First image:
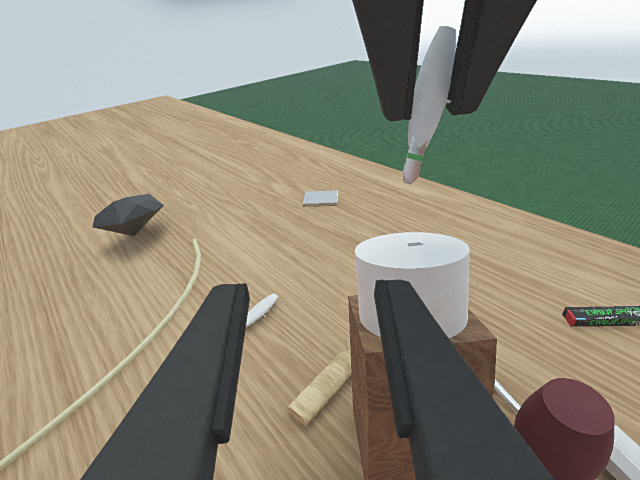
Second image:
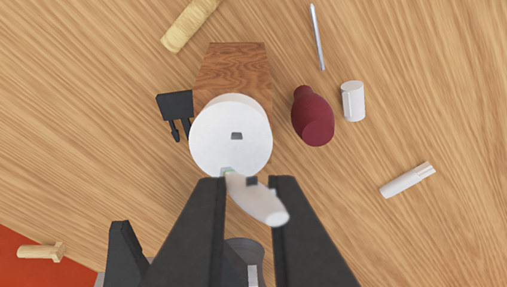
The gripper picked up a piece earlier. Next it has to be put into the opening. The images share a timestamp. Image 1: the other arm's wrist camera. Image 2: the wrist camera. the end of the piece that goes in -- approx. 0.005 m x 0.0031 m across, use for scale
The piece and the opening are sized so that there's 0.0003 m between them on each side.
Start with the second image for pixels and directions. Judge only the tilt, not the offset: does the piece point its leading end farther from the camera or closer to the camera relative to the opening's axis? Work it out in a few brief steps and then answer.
Leading end at (224, 169)
30 mm back along its center line: (251, 194)
If it were straight, that would be at (215, 213)
The difference has a component of 20.0 px closer to the camera
At about 3.21 px/mm, that's 20.0 / 3.21 = 6.2 mm
Its rear end leans asin(6.2 / 30) = 12° that way, so its leading end points farther from the camera
Final answer: Farther
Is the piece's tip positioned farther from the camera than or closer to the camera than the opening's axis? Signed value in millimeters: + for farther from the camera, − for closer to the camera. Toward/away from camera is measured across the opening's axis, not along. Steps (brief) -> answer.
The second image: leading end at (224, 169), opening at (236, 135)
The first image: leading end at (407, 183), opening at (414, 244)
Let g be the gap along the axis, d the offset away from the second image's camera, and s the offset to the right in the second image
s ≈ -2.7 mm
In the second image it looks 13.1 mm out along the axis: 0.29 g + 0.96 d + 0.04 s = 13.1
In the first image it looks 19.1 mm out along the axis: 0.95 g - 0.31 d + 0.03 s = 19.1
Solving: g = 22.5 mm, d = 7.0 mm
Final answer: +7.0
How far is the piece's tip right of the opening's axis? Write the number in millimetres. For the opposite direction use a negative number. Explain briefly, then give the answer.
Leading end at (224, 169), opening at (236, 135)
Gap along the axis ≈ 22.4 mm
Pushed straight in, it lands at (228, 149)
Its miss has a component of 6.0 px left
Scale that way ≈ 2.24 px/mm
Offset = 6.0 / 2.24 = 2.7 mm
Final answer: -2.7
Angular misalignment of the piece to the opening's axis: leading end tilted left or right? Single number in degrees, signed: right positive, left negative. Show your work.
Leading end at (224, 169)
30 mm back along its center line: (251, 194)
If it were straight, that would be at (215, 213)
The difference has a component of 32.0 px right
At about 3.63 px/mm, that's 32.0 / 3.63 = 8.8 mm
Its rear end leans asin(8.8 / 30) = 17° that way, so its leading end points left
Final answer: -17
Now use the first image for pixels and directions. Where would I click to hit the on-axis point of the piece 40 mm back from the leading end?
(441, 53)
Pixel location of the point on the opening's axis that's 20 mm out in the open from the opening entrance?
(413, 187)
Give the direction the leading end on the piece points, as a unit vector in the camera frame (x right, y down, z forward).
[-0.23, 0.97, 0.12]
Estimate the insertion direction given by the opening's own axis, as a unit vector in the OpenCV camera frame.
[0.09, 0.95, 0.29]
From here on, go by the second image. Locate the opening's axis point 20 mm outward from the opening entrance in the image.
(234, 151)
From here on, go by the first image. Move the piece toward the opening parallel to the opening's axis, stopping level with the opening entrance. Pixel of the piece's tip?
(408, 251)
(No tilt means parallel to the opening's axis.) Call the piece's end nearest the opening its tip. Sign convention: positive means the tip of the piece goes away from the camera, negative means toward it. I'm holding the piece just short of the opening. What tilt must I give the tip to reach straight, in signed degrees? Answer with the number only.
14
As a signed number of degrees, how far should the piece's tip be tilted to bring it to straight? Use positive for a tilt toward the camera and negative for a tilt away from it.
-14°
